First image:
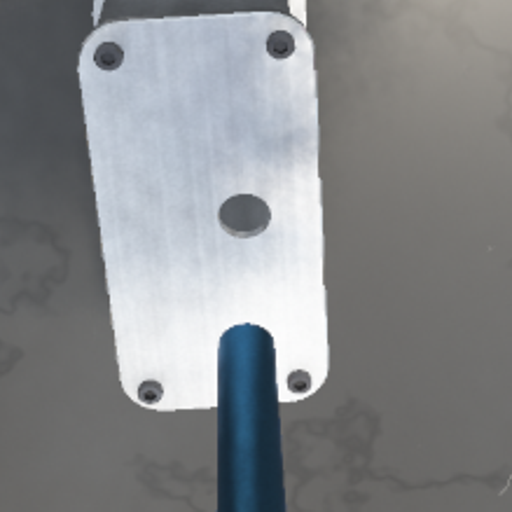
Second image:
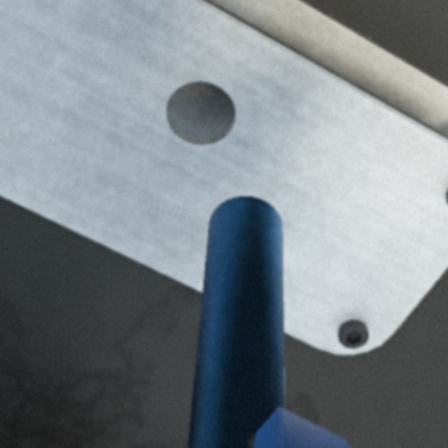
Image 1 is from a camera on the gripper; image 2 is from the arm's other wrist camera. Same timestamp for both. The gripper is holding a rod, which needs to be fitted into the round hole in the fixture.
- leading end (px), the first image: (246, 345)
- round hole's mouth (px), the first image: (244, 216)
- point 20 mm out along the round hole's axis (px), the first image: (247, 299)
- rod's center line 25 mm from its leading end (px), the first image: (250, 494)
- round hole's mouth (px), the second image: (200, 113)
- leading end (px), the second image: (245, 228)
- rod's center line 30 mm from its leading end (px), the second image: (238, 395)
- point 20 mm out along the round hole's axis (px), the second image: (191, 189)
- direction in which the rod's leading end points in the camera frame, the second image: [-0.01, -0.57, 0.82]
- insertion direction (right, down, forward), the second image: [-0.01, -0.57, 0.82]
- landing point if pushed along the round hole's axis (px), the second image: (249, 144)
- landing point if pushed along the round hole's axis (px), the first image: (243, 253)
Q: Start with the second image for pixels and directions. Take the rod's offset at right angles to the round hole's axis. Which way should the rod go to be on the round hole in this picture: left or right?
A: left
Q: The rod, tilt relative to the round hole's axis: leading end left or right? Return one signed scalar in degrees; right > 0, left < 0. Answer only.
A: 0
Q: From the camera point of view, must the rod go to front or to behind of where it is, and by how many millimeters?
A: To front, 4 mm
